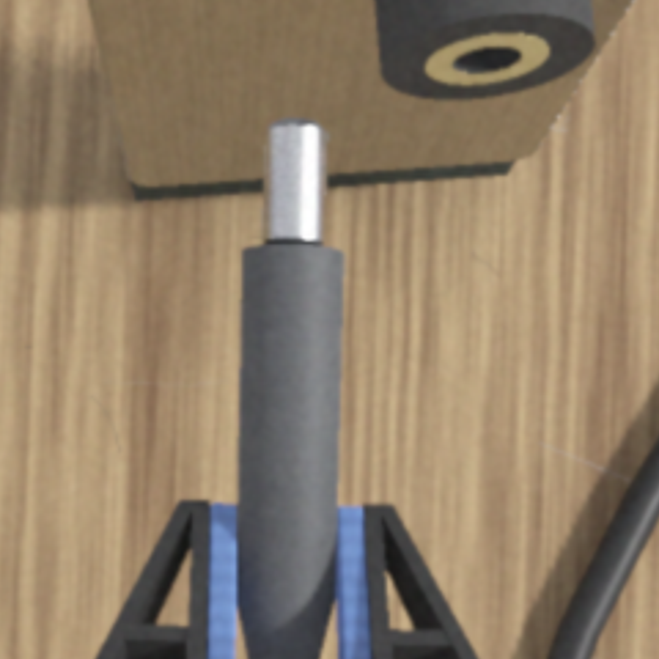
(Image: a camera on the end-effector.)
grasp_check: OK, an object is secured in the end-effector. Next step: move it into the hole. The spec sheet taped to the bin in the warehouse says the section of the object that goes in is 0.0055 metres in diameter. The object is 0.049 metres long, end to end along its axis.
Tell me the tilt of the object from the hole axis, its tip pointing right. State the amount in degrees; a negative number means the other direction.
7

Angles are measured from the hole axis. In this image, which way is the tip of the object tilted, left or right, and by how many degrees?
Right, 7 degrees
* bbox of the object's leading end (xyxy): [274, 118, 318, 129]
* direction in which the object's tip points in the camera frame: [0.02, -1.00, -0.09]
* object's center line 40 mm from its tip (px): (285, 582)
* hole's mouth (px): (486, 60)

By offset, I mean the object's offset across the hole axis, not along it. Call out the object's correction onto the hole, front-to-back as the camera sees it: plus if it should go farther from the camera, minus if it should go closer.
-4.3 mm

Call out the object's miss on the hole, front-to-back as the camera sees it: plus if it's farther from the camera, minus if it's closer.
+4.3 mm

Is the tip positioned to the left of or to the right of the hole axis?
left

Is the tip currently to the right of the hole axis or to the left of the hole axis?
left
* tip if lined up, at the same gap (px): (488, 82)
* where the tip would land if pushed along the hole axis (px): (294, 102)
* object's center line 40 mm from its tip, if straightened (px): (336, 581)

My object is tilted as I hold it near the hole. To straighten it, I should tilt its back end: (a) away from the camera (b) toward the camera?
b
